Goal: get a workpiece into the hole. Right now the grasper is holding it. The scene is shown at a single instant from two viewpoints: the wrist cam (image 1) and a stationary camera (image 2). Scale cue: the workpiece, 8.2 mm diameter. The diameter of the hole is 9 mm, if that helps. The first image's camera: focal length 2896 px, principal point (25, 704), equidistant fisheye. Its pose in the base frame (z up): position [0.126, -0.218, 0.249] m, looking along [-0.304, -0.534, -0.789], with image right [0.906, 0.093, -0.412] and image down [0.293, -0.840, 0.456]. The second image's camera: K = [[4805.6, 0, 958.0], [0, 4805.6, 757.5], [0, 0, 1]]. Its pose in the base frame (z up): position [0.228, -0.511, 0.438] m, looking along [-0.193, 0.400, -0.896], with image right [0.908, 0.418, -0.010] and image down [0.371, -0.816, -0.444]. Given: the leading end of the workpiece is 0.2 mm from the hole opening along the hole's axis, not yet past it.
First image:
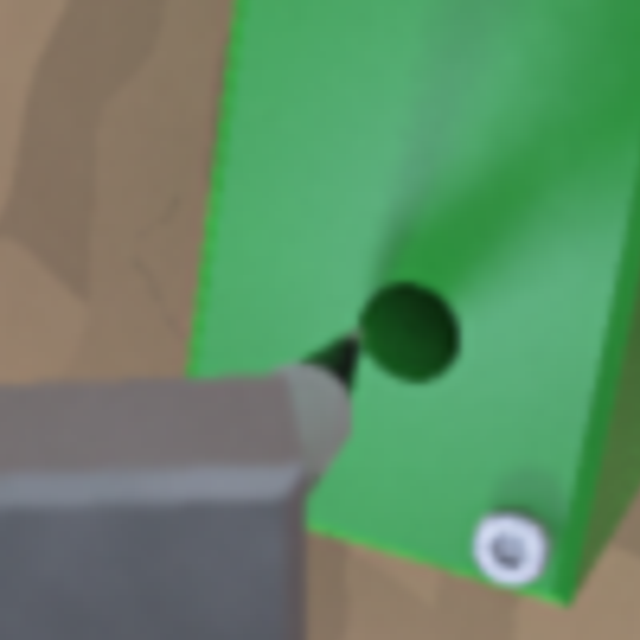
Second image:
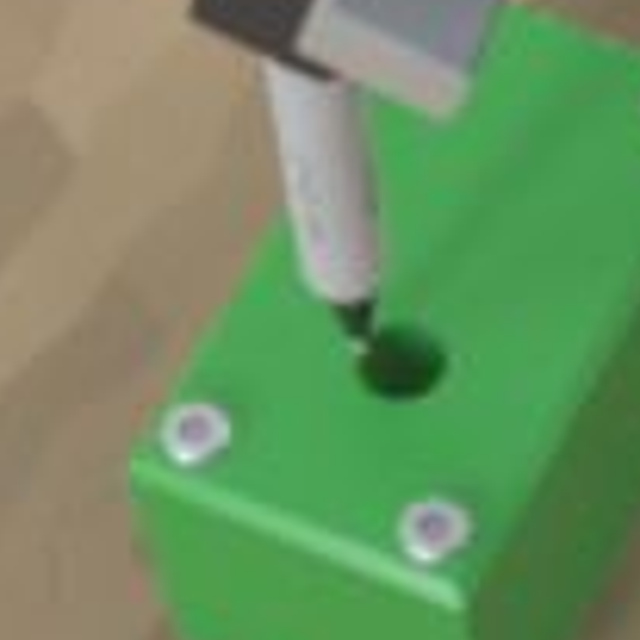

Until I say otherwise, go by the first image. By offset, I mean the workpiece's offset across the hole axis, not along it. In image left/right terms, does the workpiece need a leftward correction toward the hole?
No
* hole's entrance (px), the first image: (409, 333)
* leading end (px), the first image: (361, 329)
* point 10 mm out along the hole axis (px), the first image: (372, 376)
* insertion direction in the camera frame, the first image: [0.41, -0.46, 0.79]
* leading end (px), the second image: (360, 352)
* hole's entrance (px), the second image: (401, 361)
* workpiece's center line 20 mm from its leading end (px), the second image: (343, 247)
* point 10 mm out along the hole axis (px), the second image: (389, 307)
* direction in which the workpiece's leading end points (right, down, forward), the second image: [-0.03, 0.41, 0.91]
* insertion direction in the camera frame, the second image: [0.01, 0.44, 0.90]
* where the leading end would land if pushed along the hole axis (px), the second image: (360, 353)
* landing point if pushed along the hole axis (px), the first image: (361, 328)
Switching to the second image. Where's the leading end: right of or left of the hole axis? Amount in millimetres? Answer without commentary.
3.7 mm left
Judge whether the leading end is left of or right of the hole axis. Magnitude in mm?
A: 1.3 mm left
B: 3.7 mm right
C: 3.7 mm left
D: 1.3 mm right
C
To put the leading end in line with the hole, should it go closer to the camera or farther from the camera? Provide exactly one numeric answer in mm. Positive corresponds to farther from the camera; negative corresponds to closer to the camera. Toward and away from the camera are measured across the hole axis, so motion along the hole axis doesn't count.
-2.0
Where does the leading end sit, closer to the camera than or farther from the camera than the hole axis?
farther
